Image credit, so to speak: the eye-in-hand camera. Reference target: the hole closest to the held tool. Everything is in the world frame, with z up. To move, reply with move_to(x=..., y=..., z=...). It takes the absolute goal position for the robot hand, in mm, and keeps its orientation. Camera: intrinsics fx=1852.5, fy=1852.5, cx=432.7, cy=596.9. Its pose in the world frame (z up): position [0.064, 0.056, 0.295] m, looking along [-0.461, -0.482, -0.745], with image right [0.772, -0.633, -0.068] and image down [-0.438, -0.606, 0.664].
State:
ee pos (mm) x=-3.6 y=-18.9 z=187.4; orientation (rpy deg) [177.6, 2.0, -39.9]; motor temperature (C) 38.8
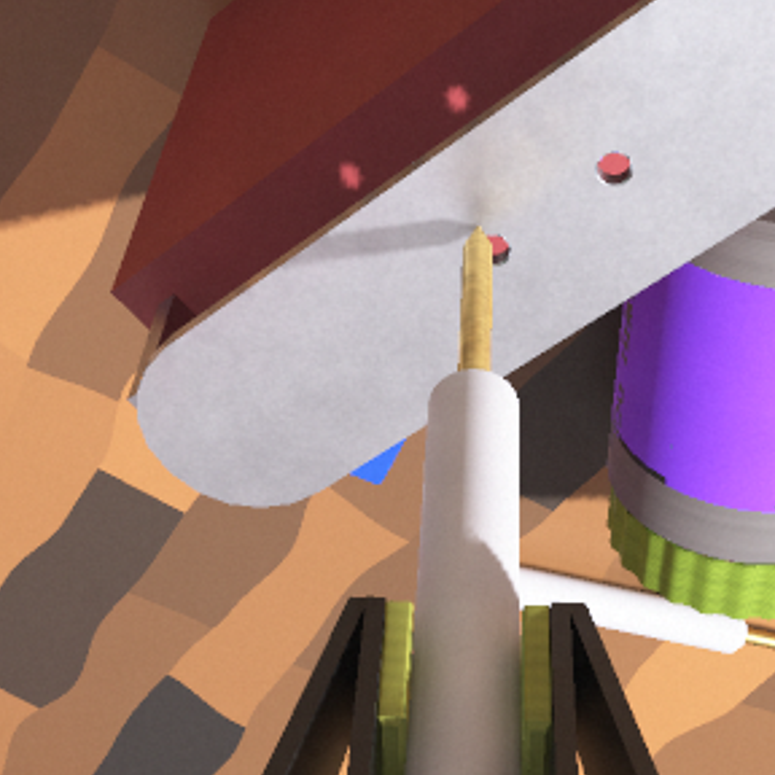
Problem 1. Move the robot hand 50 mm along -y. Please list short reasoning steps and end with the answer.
Now at x=-3.6 y=-18.9 z=187.4
Move by x=0.0 y=-50.0 z=0.0
x: -3.6 + 0.0 = -3.6
y: -18.9 - 50.0 = -68.9
z: 187.4 + 0.0 = 187.4
Answer: move_to(x=-3.6, y=-68.9, z=187.4)
